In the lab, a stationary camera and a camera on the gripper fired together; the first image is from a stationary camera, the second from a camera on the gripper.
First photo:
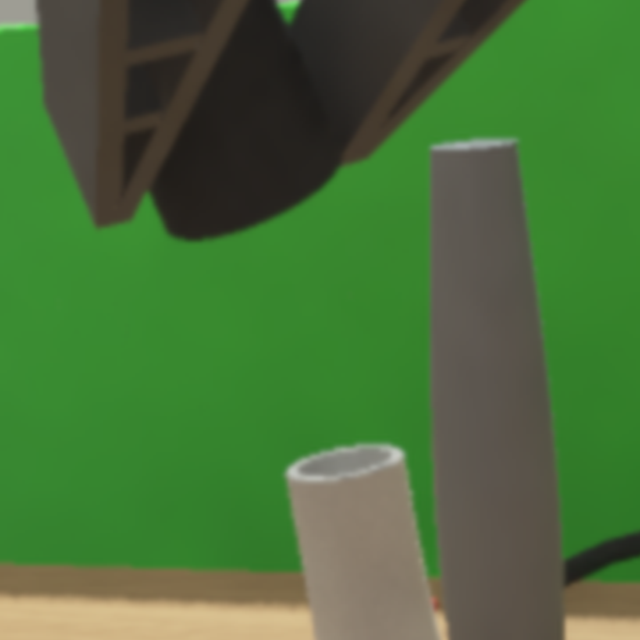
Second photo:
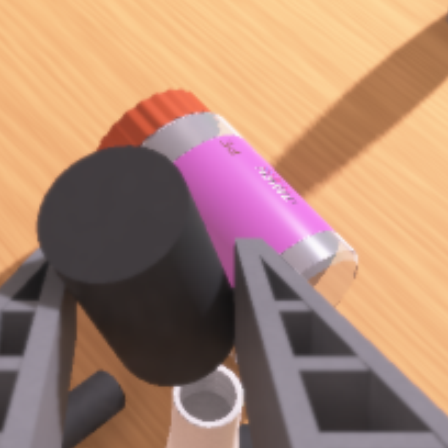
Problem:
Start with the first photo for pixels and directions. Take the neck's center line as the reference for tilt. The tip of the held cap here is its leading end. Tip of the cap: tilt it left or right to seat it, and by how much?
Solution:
Left by 12°

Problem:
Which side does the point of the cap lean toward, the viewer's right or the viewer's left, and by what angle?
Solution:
The viewer's right, 12°

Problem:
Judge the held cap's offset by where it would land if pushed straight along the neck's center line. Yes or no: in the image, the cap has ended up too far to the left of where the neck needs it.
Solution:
Yes

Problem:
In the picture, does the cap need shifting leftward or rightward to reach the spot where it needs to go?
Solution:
It needs shifting rightward.

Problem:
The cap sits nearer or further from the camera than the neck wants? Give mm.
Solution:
Nearer, 6.0 mm.

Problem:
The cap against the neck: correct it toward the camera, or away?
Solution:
away

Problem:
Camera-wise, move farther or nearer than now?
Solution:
Farther

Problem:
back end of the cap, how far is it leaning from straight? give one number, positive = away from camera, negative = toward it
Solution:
-10°

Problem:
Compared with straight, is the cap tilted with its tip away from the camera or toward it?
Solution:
It's tilted with its tip away from the camera.

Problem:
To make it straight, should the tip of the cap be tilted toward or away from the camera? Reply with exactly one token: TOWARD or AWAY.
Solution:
TOWARD
